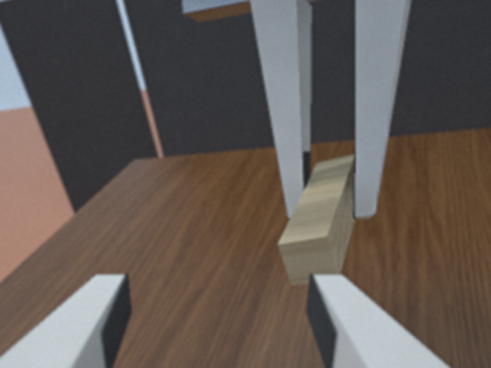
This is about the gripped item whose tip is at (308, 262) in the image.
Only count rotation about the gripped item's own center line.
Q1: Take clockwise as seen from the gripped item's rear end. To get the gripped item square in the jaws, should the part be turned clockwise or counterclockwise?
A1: Counterclockwise

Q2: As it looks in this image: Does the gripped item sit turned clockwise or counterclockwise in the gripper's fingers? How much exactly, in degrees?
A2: 10 deg counterclockwise

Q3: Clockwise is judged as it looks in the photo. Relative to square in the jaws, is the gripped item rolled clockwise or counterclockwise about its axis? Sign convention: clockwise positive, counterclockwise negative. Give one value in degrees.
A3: -10
